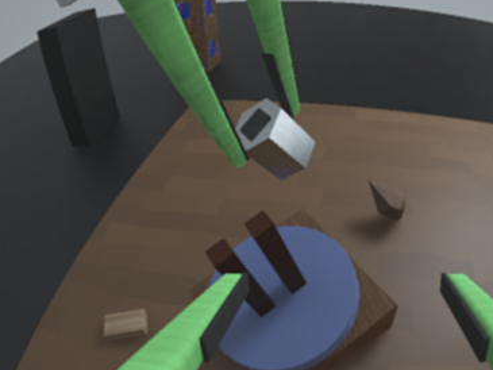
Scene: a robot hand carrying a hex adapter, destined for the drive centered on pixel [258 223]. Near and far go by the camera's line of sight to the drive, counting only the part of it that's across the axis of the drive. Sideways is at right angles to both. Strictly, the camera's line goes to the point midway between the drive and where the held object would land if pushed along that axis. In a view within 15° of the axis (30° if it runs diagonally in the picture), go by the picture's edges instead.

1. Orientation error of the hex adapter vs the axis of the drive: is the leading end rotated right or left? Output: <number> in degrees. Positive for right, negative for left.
21

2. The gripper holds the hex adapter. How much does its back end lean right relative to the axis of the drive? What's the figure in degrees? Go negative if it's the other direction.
-21

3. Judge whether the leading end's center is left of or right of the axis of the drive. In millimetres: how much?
Right, 29 mm

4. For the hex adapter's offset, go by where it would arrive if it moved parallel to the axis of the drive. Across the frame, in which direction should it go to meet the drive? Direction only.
left

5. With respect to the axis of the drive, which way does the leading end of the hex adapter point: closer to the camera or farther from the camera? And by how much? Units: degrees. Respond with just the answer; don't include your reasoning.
Farther, 3°
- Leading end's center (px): [291, 154]
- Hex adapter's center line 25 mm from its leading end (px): [257, 126]
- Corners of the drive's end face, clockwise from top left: [243, 223], [262, 209], [274, 223], [254, 238]
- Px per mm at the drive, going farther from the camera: 1.4
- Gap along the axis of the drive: 32 mm
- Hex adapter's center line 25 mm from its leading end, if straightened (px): [275, 112]
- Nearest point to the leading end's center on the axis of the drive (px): [234, 182]
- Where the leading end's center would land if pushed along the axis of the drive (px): [308, 198]
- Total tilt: 22°
